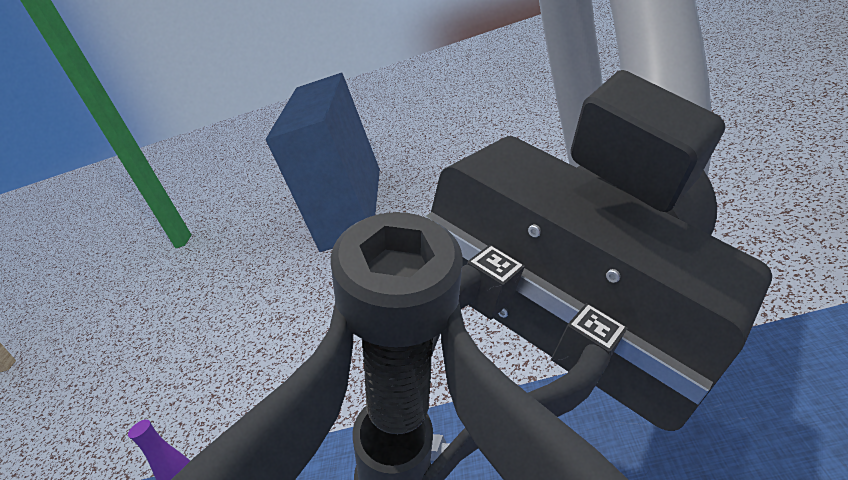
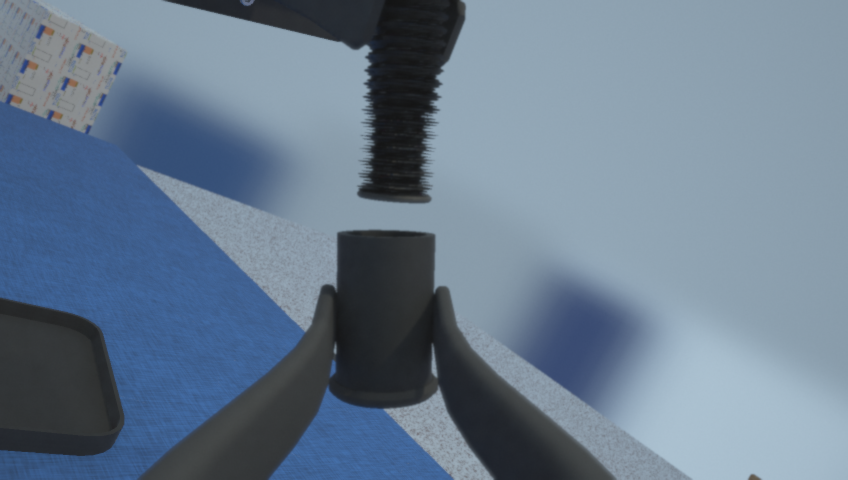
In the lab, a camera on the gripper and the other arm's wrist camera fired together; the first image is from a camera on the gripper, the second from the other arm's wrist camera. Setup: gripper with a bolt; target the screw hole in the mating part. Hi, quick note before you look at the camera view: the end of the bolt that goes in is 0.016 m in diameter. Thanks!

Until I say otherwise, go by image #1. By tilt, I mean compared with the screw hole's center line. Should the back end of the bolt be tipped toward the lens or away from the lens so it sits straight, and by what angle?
Toward the lens, 4.7°

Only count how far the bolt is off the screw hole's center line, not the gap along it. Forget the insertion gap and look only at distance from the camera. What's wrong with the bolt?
Too far from the camera.

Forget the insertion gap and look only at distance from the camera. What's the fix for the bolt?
Move it toward the camera.

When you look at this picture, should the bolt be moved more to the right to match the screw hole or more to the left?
left

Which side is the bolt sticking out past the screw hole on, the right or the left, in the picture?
right

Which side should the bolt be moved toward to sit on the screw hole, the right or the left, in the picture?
left
